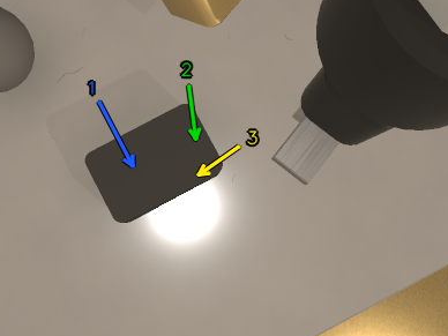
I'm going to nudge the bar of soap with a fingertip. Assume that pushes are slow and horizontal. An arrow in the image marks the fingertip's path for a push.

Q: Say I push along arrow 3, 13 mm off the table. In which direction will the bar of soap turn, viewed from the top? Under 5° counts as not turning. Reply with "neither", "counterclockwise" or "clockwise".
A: clockwise

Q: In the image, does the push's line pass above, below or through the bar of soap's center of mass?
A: Below it

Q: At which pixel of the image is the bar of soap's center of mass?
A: [155, 164]

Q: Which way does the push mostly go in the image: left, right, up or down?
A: left

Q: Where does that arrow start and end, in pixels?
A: From [238, 146] to [198, 174]
